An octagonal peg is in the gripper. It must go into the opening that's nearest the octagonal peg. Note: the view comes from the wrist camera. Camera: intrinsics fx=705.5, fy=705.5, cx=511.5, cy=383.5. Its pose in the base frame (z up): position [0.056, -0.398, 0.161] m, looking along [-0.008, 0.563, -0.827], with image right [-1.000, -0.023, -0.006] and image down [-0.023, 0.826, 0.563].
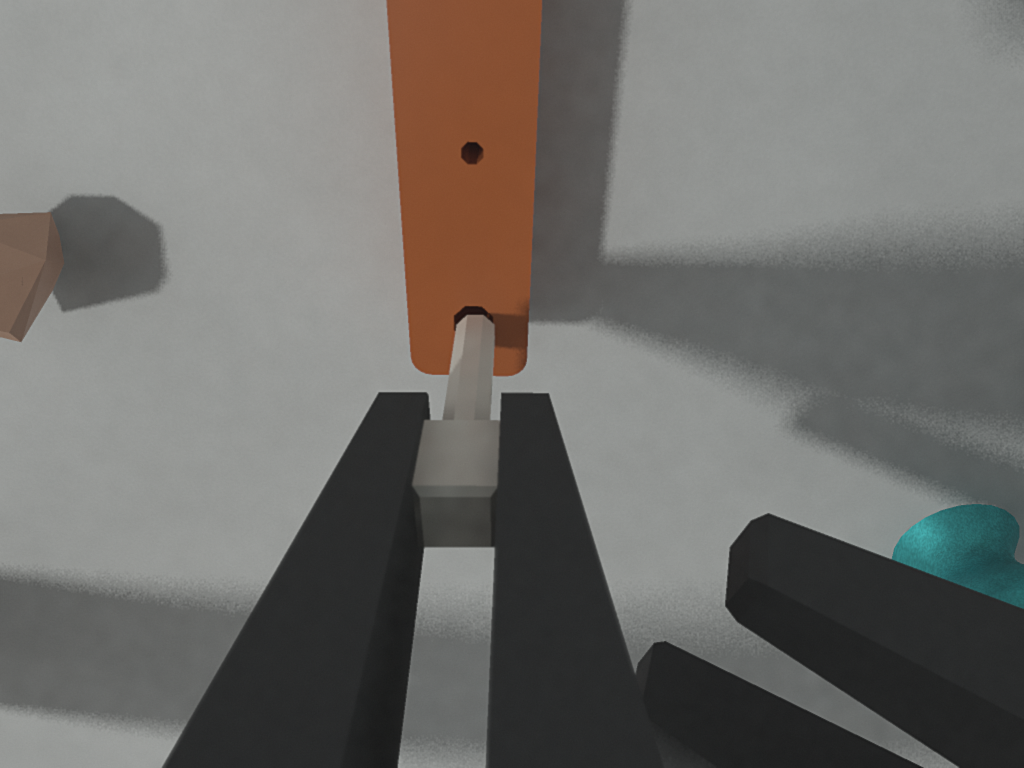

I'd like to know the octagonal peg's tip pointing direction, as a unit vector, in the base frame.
[0.00, 0.03, -1.00]

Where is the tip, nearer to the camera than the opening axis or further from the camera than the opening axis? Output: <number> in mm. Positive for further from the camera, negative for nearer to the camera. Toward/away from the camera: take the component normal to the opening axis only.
+1.0

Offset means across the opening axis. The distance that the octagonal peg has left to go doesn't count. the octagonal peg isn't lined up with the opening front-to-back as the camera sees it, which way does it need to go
forward, toward the camera

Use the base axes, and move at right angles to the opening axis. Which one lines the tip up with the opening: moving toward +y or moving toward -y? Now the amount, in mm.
-y, 1.1 mm

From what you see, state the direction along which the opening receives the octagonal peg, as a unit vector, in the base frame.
[0.00, 0.00, -1.00]

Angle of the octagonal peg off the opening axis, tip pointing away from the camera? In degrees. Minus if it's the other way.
+1

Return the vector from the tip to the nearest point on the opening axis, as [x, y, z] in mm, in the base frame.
[0.5, -1.1, 0.0]
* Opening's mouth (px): (473, 323)
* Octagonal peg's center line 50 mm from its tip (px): (457, 515)
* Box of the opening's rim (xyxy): [454, 306, 493, 340]
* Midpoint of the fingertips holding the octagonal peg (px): (466, 427)
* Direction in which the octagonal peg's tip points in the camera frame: [0.01, -0.54, 0.84]
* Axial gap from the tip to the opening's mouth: 1.2 mm
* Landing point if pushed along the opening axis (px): (476, 328)
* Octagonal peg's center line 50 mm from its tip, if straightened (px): (457, 522)
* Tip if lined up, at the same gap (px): (473, 326)
